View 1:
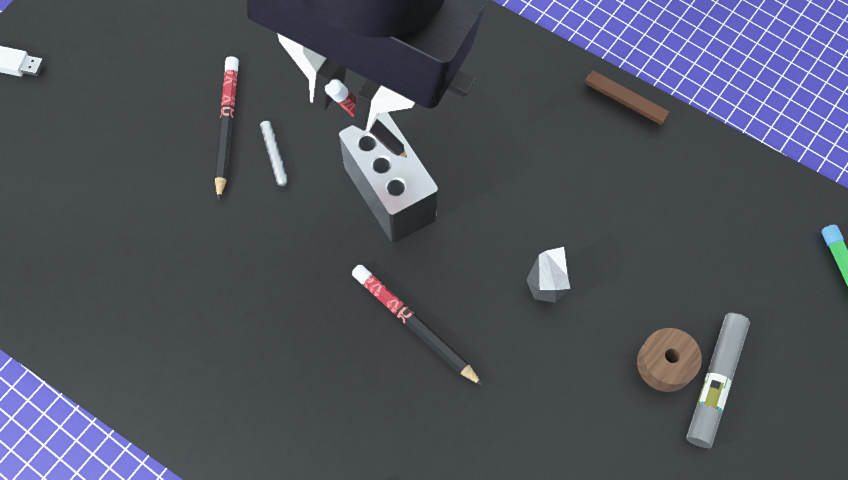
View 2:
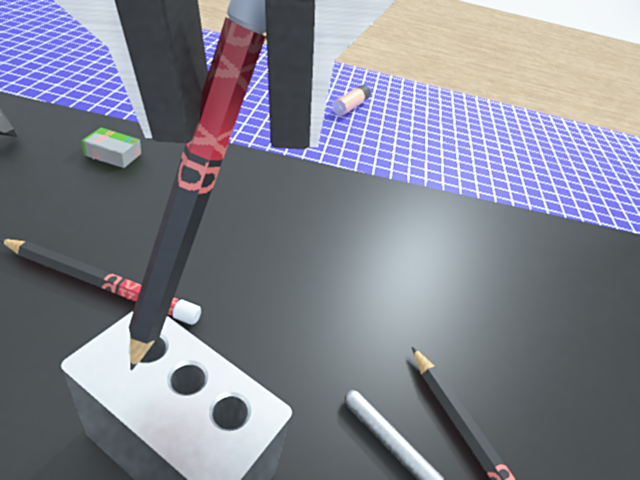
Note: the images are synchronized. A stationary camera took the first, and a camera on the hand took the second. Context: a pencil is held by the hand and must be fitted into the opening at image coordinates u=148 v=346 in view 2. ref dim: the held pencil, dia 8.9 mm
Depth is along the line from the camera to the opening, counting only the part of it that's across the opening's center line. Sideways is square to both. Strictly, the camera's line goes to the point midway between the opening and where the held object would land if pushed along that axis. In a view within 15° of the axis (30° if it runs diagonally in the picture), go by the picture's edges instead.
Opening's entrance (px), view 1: [395, 186]
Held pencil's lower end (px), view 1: [406, 157]
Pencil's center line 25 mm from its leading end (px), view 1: [391, 143]
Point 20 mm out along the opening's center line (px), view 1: [395, 172]
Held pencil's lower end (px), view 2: [131, 369]
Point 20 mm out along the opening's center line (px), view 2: [143, 308]
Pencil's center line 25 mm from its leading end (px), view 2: [153, 303]
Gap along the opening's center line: 11.7 mm
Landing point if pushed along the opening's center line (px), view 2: [135, 390]
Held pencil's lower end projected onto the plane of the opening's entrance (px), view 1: [406, 165]
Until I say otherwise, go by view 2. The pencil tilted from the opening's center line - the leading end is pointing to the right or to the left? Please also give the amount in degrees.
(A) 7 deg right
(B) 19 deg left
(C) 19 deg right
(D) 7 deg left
B
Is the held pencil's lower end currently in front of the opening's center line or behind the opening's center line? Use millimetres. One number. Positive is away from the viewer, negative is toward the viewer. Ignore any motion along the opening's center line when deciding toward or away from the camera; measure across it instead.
-14.9
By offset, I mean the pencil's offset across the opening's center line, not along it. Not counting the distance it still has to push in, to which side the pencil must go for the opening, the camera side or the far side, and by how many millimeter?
To the far side, 14.9 mm.
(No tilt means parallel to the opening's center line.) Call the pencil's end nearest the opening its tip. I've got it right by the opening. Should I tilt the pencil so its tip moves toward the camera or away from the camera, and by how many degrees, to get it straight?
Tip away from the camera, 8°
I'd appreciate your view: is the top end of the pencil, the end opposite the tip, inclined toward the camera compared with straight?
No
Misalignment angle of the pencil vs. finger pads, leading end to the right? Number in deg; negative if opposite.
-21
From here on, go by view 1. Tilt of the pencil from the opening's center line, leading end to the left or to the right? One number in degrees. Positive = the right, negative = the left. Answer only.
20
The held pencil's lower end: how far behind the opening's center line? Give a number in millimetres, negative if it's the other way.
14.2
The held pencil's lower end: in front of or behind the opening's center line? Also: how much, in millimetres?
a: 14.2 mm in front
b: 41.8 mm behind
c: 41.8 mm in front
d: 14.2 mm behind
d
